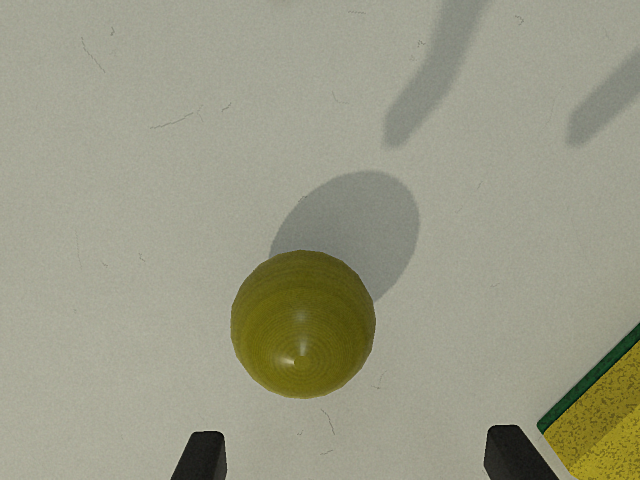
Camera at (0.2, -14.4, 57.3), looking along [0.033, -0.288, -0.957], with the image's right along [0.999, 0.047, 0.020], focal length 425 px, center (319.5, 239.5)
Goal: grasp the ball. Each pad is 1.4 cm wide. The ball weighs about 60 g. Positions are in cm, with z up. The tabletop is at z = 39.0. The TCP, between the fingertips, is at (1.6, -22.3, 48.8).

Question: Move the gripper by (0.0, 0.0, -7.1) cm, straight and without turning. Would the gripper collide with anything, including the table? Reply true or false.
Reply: true

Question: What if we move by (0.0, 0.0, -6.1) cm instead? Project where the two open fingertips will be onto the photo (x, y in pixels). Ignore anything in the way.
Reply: (256, 330) and (422, 327)
